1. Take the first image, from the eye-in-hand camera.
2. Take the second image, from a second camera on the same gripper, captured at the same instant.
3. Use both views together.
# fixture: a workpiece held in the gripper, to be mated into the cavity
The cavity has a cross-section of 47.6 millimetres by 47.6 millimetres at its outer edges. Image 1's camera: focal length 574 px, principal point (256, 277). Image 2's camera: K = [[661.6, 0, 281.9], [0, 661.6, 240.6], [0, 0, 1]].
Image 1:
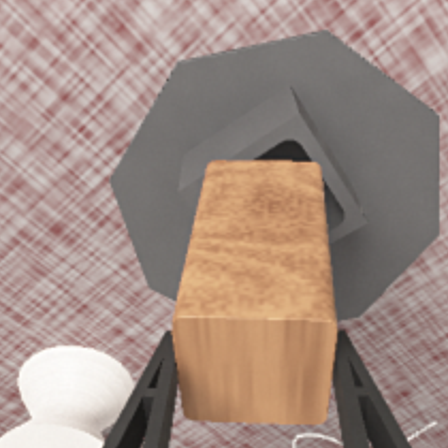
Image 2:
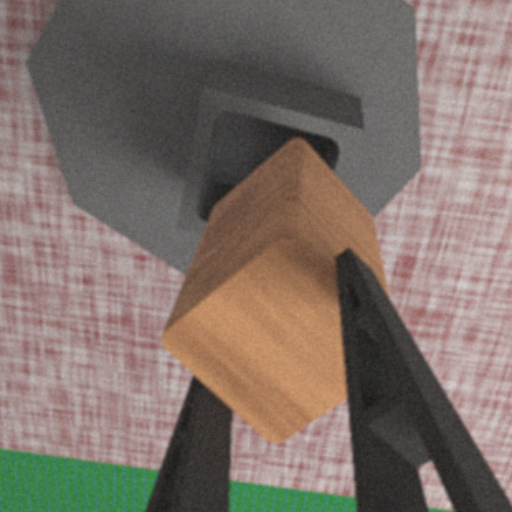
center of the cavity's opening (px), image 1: (275, 207)
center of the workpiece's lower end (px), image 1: (263, 210)
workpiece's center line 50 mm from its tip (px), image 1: (258, 293)
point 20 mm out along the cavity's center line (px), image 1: (279, 230)
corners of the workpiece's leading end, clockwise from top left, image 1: (206, 159), (322, 161), (315, 255), (211, 253)
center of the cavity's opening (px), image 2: (265, 181)
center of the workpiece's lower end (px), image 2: (293, 216)
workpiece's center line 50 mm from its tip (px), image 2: (286, 281)
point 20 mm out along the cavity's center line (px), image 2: (260, 205)
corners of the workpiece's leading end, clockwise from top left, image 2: (208, 211), (298, 133), (378, 222), (288, 291)
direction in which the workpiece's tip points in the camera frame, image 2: [0.05, -0.40, 0.91]
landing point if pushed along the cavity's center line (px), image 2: (296, 190)
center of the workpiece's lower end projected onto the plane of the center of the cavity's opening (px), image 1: (260, 186)
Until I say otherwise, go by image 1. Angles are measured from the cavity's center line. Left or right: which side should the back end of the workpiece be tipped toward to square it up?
Right
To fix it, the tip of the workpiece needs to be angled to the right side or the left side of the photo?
It needs to be angled to the left side.
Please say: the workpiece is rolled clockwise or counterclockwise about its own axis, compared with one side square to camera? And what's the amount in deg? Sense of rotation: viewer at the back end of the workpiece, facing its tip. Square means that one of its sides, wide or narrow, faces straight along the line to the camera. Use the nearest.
counterclockwise, 2°
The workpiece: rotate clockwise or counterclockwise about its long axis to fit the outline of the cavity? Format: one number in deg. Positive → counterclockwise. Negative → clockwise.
33
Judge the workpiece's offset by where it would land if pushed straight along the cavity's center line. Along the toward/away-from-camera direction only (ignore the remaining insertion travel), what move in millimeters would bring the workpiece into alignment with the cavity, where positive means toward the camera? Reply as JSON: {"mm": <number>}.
{"mm": -11.1}
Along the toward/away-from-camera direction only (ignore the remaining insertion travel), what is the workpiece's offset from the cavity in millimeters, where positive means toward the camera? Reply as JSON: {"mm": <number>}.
{"mm": 11.1}
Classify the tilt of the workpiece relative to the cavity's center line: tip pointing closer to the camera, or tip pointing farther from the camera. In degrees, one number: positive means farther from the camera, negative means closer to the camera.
-3
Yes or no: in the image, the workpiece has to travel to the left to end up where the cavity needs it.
No
